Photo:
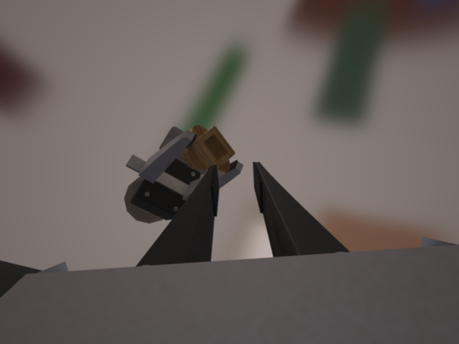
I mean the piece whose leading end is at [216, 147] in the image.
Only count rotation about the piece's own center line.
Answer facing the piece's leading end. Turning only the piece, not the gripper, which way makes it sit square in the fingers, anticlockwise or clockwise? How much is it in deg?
Anticlockwise, 21 deg

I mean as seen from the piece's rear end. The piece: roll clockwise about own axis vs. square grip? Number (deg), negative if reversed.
-21
